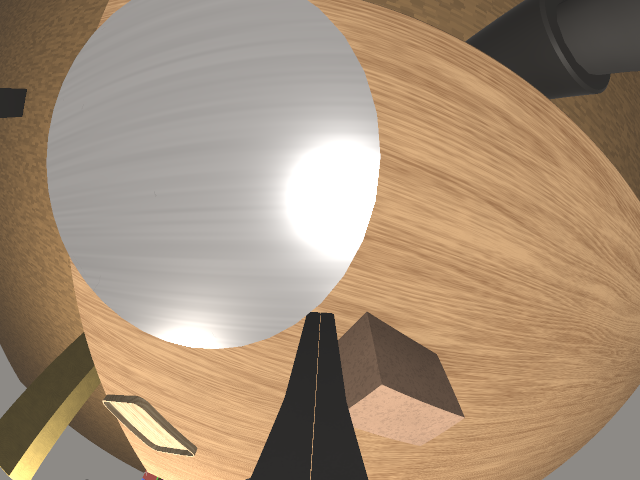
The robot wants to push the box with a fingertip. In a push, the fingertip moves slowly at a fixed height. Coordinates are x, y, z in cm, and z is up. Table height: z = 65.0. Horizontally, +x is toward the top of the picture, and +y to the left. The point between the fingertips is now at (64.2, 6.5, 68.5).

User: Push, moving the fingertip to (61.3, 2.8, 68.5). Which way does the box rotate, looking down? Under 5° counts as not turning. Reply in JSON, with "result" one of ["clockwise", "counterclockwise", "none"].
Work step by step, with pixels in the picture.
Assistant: The push goes from (320, 314) to (384, 354).
In the picture, it goes mostly right.
The center of mass is at (395, 383).
The push's line passes above the center of mass.
Pushing right, above the center of mass, turns it clockwise.
Answer: {"result": "clockwise"}

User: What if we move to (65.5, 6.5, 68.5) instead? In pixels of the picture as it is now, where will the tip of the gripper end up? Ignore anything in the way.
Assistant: (320, 293)

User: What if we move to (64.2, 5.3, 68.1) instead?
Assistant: (344, 310)
